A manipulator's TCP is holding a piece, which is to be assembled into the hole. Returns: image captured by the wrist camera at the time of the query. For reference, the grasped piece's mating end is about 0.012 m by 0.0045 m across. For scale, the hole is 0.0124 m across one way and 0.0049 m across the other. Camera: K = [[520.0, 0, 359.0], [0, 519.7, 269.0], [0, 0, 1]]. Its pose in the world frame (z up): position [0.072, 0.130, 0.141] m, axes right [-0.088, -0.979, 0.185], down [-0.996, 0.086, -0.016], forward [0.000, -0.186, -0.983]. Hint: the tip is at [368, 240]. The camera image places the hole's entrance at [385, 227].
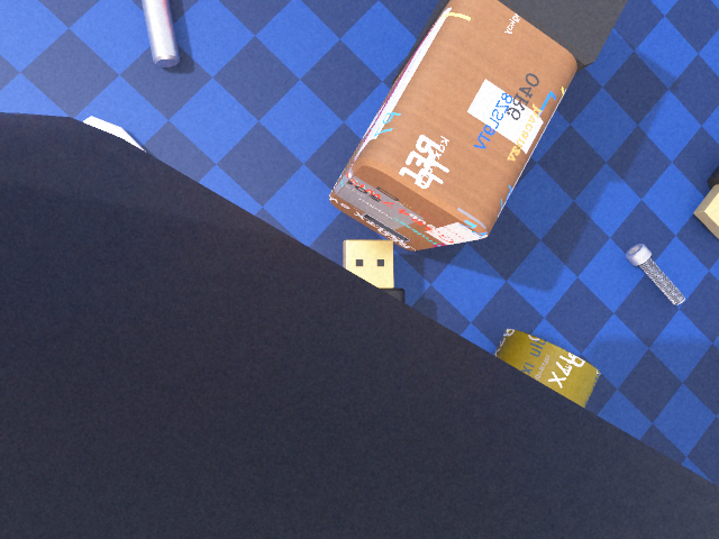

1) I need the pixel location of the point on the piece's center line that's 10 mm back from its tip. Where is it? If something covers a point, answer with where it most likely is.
[368, 280]
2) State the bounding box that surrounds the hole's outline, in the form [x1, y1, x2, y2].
[362, 214, 409, 241]
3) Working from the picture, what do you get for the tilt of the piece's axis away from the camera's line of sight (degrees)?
86
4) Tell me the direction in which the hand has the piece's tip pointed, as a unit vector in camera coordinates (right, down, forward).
[-0.01, -1.00, 0.02]
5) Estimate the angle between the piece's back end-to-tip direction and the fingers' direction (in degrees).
73
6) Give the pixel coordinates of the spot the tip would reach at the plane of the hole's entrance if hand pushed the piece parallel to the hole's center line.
[377, 223]
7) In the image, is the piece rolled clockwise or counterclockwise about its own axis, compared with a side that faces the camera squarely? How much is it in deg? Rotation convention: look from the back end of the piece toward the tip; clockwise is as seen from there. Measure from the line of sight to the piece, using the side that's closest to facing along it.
11° clockwise
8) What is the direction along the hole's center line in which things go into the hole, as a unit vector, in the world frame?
[0.82, -0.57, 0.00]
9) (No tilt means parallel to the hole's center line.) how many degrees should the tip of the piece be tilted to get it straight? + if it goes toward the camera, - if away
-5°
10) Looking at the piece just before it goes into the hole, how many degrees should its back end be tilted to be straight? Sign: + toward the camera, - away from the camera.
+5°
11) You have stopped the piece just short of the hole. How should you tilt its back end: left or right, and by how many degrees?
Left, 30°
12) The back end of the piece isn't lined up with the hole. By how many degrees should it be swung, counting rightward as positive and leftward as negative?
-30°
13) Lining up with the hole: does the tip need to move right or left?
Right
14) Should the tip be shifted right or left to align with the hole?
Right
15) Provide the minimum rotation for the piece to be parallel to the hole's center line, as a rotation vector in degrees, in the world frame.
[0, 0, -30]
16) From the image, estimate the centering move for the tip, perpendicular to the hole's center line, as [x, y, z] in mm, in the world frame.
[-1.3, -1.9, 0.1]
